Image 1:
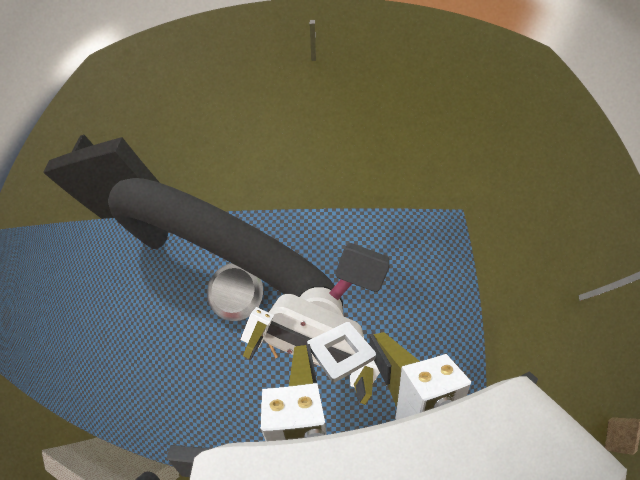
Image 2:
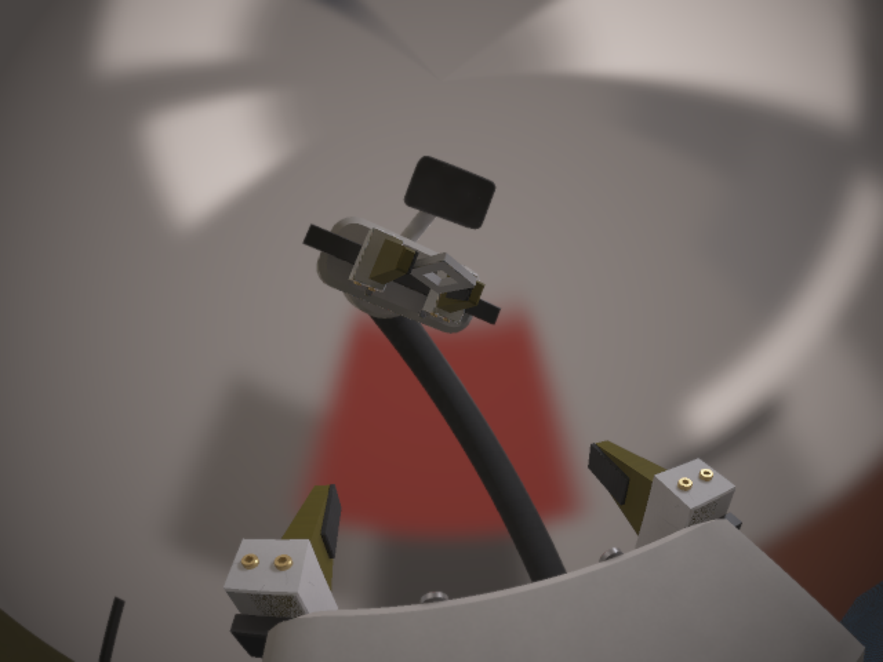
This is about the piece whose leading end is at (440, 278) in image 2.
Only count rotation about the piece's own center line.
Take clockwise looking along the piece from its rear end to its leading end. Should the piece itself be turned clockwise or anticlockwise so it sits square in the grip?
Clockwise

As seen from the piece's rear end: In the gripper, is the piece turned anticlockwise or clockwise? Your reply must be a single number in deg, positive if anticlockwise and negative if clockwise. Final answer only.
21

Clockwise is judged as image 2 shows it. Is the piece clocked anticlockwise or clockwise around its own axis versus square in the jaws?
Clockwise
